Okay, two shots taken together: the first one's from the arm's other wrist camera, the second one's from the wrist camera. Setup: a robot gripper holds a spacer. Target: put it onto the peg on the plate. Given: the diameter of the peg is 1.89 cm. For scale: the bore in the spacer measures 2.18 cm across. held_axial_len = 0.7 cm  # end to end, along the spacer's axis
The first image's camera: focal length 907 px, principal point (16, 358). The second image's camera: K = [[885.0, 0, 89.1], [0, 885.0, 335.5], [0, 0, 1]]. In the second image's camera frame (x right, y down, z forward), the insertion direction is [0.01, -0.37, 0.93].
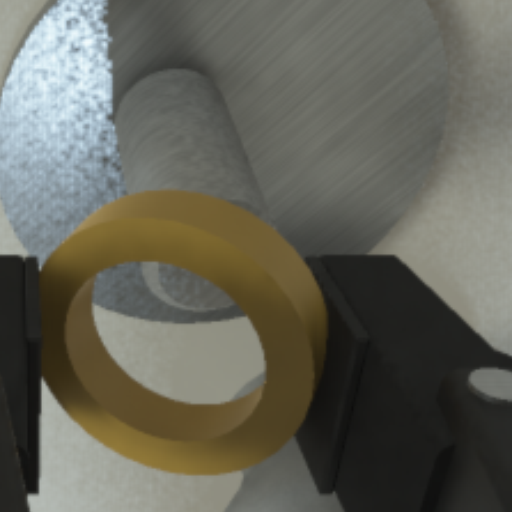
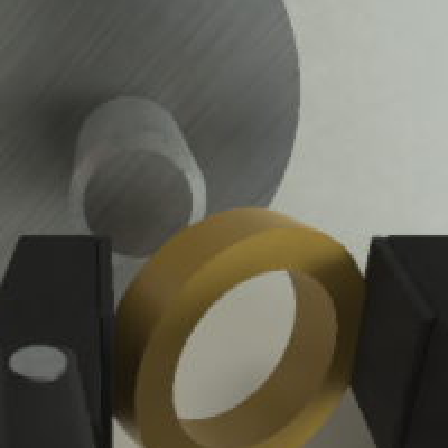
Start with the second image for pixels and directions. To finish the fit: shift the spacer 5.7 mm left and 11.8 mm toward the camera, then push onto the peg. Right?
No. Swing the spacer's rear end 26° left and 14° toward the camera, pivoting on its leading end. Then make that move, and push it straight on.
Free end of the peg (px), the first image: (212, 266)
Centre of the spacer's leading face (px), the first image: (183, 321)
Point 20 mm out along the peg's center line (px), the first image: (242, 365)
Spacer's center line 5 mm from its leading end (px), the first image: (167, 345)
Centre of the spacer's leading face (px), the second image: (219, 336)
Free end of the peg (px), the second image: (138, 204)
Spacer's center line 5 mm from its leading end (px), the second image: (246, 355)
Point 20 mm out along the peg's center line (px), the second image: (144, 245)
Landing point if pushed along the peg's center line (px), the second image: (199, 273)
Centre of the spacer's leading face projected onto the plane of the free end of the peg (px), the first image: (156, 205)
